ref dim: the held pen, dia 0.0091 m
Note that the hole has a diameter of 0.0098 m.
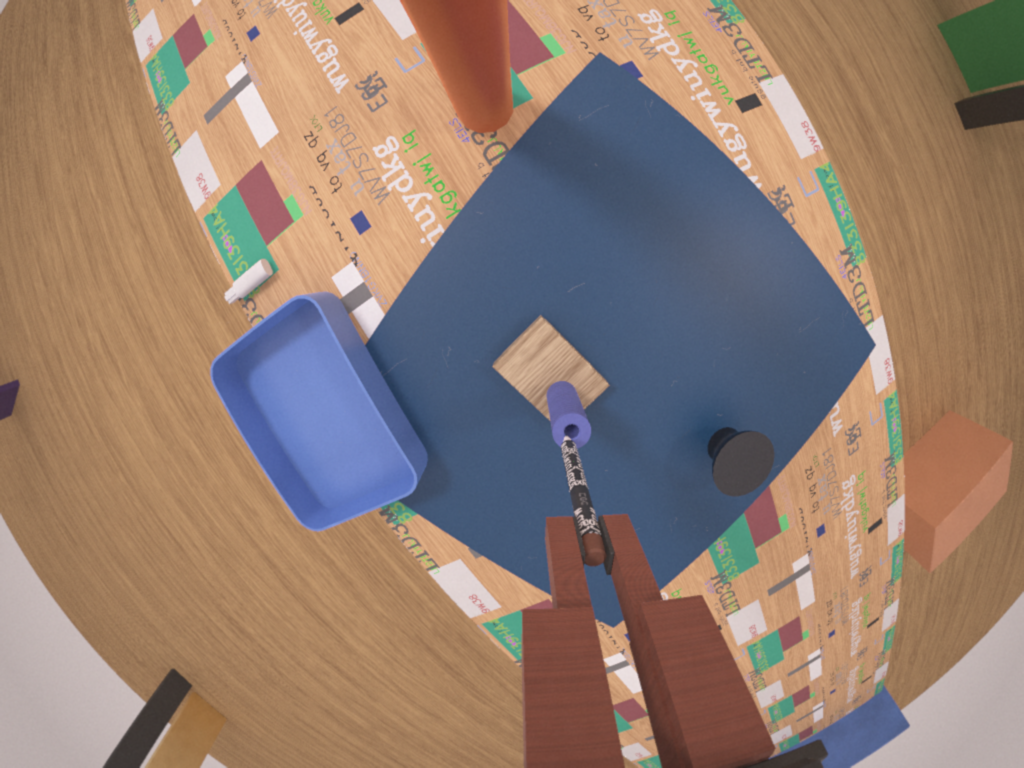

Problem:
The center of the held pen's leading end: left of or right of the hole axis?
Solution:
left
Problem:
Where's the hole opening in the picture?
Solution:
(571, 431)
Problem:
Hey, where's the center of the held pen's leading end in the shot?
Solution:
(565, 435)
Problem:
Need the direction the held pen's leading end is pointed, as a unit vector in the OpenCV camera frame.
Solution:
[0.02, -0.27, 0.96]
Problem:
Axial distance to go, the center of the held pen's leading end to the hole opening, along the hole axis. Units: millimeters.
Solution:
1.8 mm
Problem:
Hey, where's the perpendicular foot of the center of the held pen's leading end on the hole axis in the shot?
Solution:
(572, 432)
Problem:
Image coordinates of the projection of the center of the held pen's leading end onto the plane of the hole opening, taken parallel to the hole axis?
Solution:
(565, 434)
